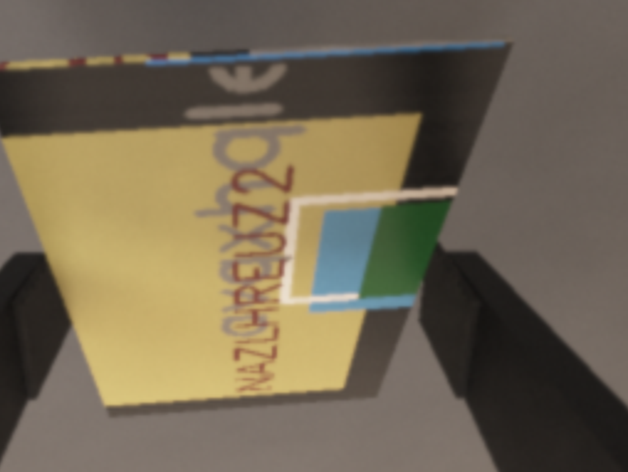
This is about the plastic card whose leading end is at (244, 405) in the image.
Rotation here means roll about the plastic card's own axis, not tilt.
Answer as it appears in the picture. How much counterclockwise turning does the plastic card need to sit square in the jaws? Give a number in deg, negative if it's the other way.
-5

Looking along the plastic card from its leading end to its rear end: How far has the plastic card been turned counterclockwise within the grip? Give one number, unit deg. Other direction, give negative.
-5

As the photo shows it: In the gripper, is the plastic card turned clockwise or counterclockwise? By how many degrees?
5° counterclockwise

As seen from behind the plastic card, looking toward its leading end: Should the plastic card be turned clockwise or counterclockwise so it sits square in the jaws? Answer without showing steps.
Clockwise
